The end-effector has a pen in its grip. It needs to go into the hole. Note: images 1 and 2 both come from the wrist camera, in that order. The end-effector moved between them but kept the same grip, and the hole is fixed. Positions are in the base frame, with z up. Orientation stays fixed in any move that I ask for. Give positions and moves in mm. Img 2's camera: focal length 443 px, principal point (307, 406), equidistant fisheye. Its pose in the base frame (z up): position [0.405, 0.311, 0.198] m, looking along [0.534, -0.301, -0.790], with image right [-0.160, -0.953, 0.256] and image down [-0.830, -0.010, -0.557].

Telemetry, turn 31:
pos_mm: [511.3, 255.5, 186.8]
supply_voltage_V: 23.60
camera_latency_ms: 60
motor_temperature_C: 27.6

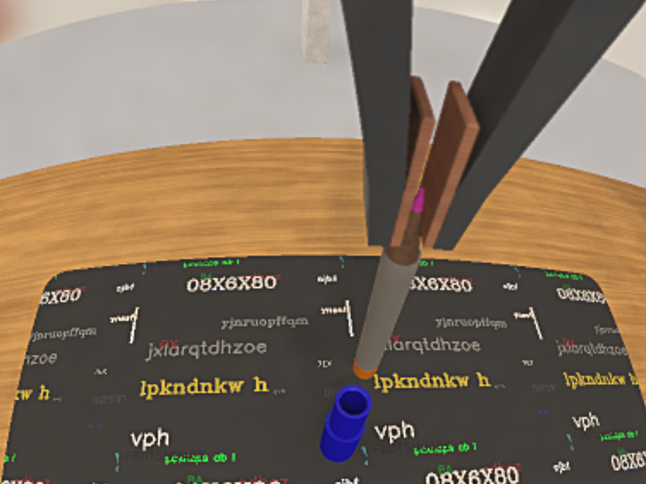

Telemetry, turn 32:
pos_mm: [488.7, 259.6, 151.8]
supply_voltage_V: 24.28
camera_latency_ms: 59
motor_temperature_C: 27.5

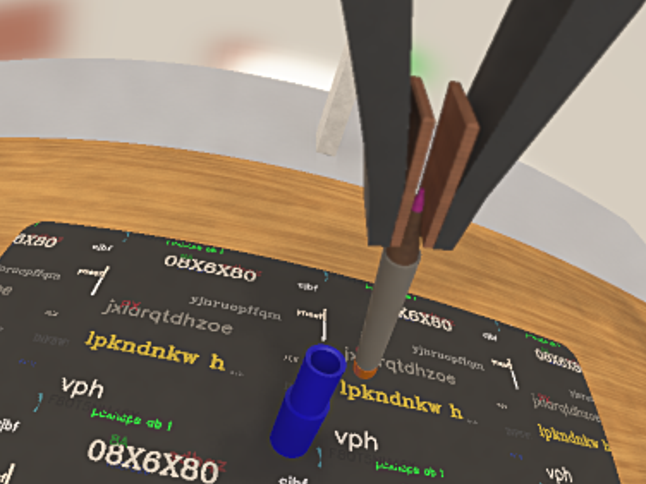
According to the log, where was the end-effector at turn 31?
[511.3, 255.5, 186.8]

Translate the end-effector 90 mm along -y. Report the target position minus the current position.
[0.0, -90.0, 0.0]
